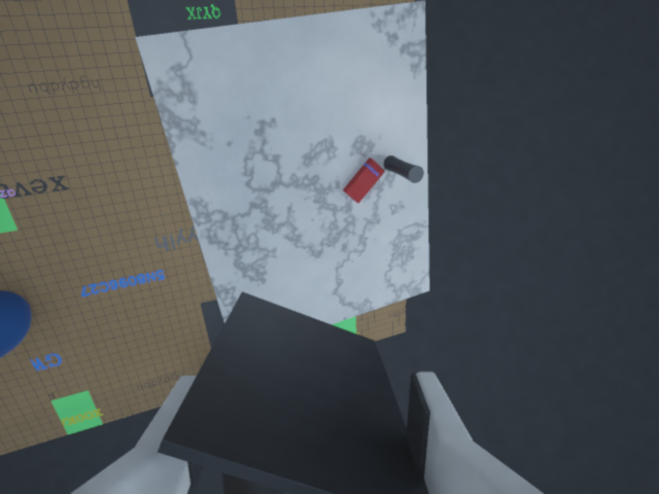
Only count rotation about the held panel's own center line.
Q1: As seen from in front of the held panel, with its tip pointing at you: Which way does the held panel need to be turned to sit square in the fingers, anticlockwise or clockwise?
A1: clockwise

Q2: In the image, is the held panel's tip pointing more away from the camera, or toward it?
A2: away

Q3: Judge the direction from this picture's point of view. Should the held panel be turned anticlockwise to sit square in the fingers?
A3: yes

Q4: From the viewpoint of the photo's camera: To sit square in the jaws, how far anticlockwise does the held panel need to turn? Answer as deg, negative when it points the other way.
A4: 23
